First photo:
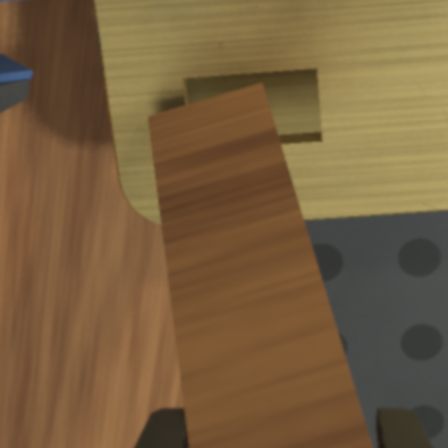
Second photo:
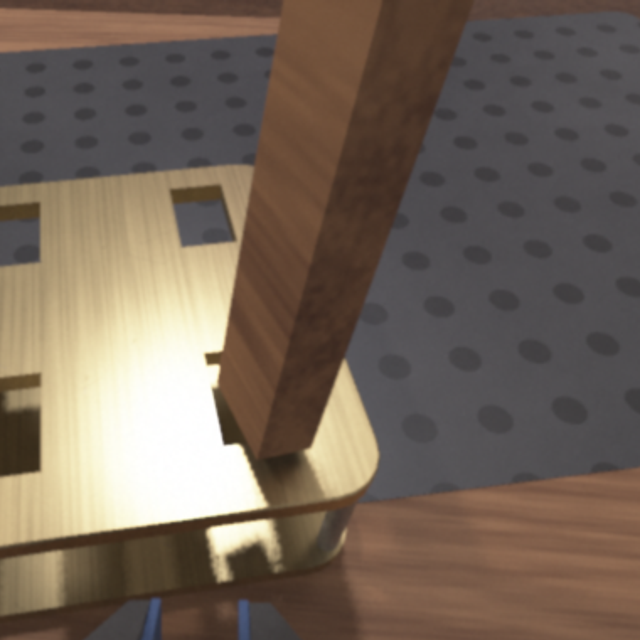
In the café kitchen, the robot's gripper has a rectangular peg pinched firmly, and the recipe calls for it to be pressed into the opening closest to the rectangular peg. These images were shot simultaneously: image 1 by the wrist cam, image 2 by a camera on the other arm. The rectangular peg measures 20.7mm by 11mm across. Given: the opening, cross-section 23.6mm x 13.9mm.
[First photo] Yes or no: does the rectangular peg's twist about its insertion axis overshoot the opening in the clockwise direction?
No
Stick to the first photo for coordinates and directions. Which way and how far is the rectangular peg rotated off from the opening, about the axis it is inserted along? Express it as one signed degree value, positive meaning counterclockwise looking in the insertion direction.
+10°
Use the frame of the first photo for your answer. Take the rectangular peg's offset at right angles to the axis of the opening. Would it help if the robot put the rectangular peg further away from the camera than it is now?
No
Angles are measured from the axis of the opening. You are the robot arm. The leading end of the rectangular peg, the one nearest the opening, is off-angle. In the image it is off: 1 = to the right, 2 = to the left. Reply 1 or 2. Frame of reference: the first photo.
2
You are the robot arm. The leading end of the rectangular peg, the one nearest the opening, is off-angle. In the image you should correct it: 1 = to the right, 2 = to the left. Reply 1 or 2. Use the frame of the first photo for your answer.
1
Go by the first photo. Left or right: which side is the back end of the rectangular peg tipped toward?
Right
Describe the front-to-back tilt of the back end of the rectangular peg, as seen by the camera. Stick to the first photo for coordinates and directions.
Leaning away from the camera
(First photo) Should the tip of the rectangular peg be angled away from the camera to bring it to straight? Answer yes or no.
yes
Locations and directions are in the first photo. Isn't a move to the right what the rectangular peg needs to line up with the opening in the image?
Yes
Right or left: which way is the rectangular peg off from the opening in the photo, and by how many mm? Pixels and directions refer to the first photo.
Left, 6.5 mm
